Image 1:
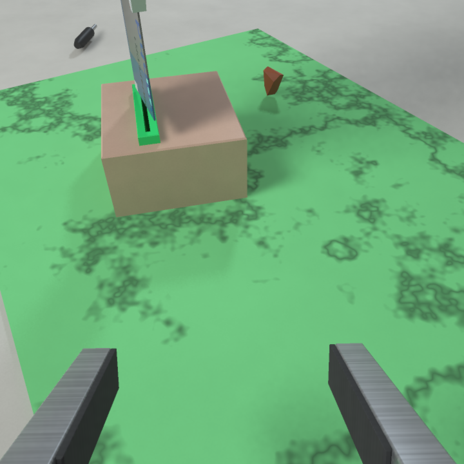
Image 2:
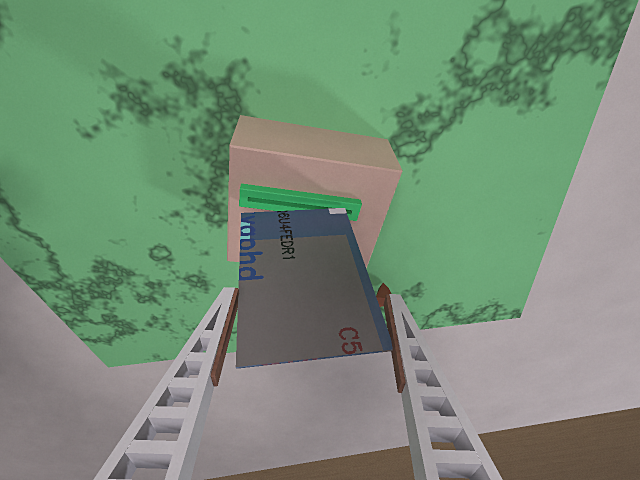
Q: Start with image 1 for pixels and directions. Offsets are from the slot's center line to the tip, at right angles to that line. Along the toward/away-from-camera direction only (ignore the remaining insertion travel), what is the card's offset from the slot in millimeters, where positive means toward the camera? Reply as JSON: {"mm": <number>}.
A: {"mm": 3.5}
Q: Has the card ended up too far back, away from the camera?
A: No
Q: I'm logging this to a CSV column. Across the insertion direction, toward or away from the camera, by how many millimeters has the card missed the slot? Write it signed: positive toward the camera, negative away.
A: 3.5
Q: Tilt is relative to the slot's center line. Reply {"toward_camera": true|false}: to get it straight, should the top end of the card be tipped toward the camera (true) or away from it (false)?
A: {"toward_camera": true}
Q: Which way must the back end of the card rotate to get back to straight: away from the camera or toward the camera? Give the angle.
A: Toward the camera, 5.9°
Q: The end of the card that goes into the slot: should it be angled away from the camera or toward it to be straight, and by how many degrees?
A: Away from the camera, 5.9°
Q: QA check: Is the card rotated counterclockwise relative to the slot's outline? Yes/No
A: Yes
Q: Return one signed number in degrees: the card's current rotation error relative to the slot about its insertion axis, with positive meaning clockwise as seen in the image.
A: -8.0
